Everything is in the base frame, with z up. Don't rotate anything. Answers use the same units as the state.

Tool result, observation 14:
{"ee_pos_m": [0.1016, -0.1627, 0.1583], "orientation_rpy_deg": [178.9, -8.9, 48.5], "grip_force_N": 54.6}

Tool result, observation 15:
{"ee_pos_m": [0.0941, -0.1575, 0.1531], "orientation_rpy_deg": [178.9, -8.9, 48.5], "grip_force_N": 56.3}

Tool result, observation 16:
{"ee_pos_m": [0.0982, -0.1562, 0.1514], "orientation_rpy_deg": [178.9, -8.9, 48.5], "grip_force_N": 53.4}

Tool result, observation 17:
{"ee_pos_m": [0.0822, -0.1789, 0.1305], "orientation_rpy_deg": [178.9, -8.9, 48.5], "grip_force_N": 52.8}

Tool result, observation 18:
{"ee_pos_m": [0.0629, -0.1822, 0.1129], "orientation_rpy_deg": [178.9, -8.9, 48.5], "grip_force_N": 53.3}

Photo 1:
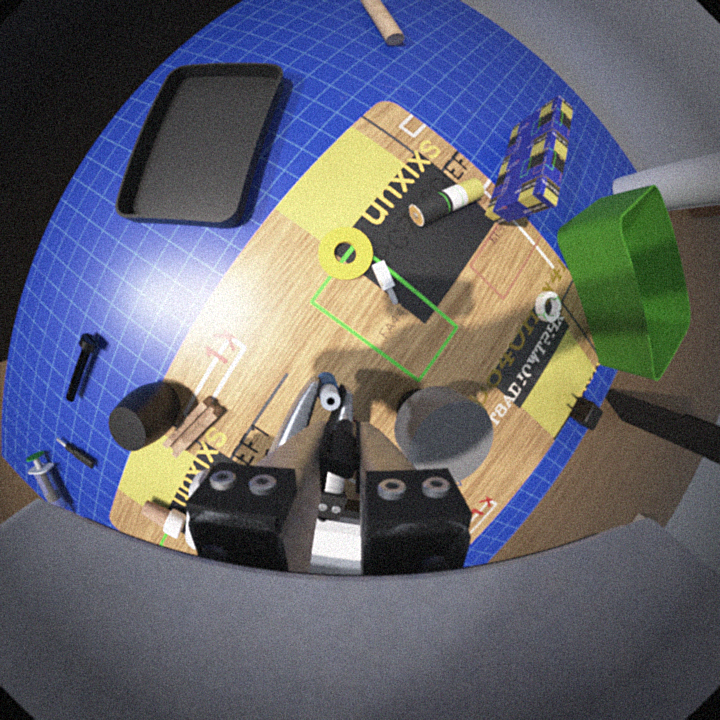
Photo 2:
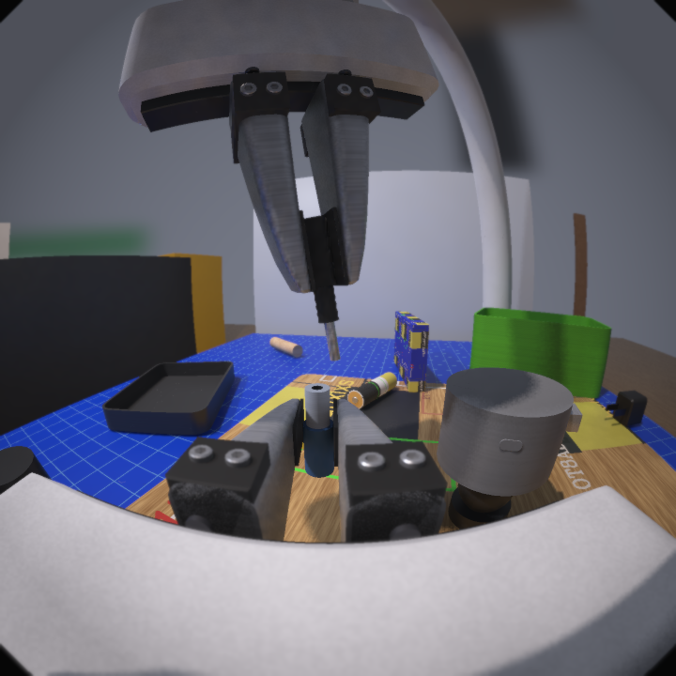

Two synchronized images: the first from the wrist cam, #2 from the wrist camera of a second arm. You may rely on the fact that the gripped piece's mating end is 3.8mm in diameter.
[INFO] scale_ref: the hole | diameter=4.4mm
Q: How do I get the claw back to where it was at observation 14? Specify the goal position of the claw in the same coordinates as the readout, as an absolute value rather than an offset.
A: [0.1016, -0.1627, 0.1583]
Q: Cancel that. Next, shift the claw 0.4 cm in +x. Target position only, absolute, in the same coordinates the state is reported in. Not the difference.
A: [0.0669, -0.1822, 0.1129]
